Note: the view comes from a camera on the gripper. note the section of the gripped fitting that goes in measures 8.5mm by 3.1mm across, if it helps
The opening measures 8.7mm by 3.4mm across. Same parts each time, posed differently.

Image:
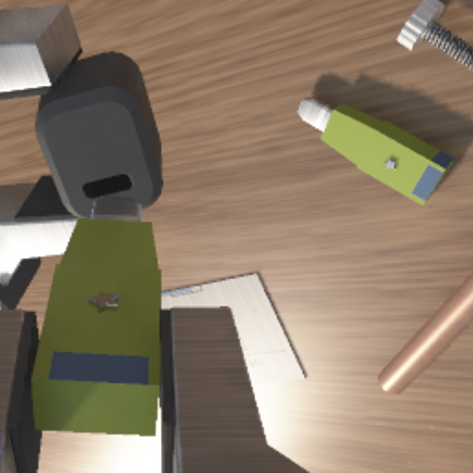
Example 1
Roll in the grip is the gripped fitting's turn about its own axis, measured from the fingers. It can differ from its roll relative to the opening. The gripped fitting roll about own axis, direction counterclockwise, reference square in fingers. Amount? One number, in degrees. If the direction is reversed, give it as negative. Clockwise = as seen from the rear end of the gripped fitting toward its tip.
-4

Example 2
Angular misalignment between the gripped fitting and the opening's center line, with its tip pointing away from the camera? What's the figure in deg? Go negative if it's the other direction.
5

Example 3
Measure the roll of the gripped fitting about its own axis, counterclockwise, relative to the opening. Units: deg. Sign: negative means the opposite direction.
-18
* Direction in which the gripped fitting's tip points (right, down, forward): [0.04, -0.62, 0.78]

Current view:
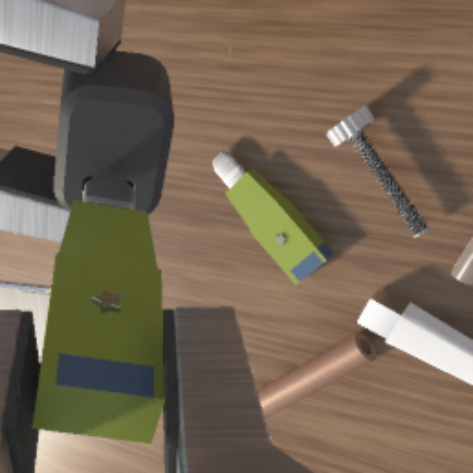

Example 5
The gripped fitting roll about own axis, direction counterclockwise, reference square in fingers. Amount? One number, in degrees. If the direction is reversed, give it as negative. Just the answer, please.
-12

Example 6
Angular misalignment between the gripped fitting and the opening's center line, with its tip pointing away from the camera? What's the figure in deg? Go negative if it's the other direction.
0

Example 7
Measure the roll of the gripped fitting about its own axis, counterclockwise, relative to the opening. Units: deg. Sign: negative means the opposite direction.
-3
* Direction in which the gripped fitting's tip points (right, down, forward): [0.01, -0.69, 0.72]

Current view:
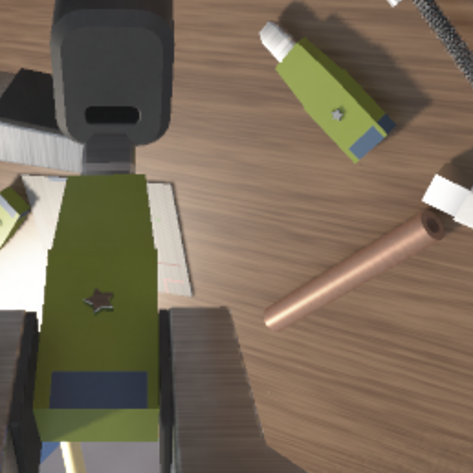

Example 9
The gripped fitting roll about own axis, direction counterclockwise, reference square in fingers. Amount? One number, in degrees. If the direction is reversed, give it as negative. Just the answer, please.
0

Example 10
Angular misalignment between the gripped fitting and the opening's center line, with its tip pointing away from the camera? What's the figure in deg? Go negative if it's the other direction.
-2

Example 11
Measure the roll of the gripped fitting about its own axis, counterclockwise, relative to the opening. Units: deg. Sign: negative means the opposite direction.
2
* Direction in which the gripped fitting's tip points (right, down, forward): [0.01, -0.83, 0.56]

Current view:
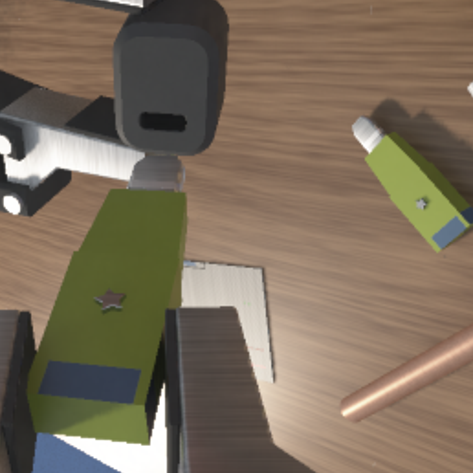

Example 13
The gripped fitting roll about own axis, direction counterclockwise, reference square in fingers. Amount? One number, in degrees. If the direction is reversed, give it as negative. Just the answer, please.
4

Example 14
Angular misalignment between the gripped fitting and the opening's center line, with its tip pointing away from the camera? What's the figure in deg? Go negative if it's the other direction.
-6

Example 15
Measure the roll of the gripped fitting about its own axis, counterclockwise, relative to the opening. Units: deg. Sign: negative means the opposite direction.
3
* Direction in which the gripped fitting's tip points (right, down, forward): [0.20, -0.76, 0.62]

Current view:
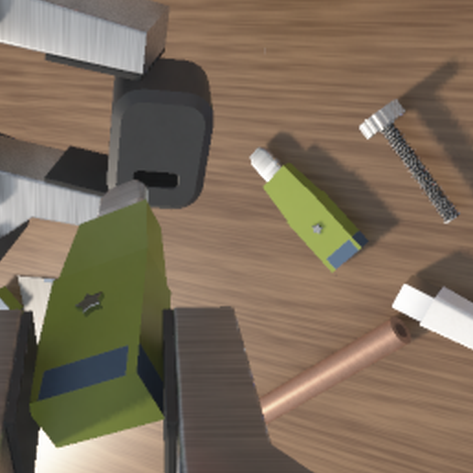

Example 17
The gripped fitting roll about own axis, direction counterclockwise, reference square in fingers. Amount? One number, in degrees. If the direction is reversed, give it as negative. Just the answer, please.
24

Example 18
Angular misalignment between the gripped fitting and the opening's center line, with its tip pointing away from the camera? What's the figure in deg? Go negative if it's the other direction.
2

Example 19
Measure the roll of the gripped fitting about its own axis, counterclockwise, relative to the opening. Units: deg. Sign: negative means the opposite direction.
30
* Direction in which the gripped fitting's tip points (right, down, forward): [0.07, -0.67, 0.74]

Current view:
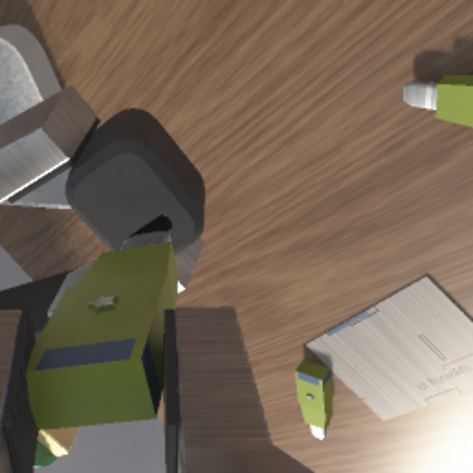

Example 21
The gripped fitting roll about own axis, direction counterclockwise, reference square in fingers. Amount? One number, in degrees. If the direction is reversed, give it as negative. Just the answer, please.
12

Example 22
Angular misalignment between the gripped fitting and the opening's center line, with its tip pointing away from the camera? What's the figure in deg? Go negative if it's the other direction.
9

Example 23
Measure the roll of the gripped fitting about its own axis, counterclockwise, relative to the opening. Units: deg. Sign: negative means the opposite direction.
-25
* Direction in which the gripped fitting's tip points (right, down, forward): [0.16, -0.48, 0.86]

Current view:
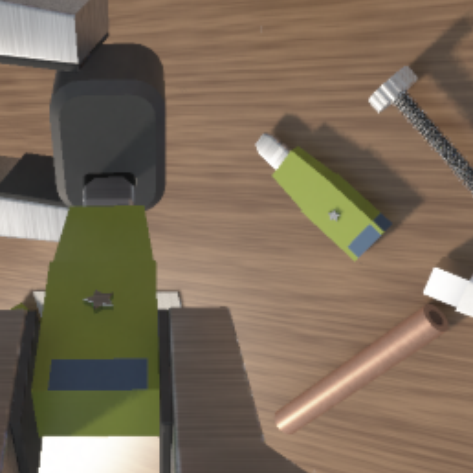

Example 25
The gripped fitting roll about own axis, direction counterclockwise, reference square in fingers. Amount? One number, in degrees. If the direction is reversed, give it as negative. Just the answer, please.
0

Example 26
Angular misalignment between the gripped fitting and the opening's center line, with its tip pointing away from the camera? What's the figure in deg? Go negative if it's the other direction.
0

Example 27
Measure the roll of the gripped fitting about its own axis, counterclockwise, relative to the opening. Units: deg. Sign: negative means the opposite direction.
0
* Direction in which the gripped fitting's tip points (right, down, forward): [0.01, -0.69, 0.72]

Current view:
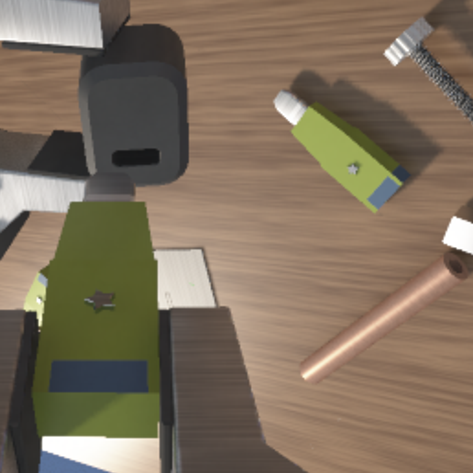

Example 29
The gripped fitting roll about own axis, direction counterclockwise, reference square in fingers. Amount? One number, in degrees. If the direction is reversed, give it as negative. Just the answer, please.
-1

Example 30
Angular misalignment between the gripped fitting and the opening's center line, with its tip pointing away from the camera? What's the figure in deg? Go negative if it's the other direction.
2

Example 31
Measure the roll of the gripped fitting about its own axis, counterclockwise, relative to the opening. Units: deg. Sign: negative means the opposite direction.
-4
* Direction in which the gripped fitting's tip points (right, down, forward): [0.01, -0.71, 0.71]
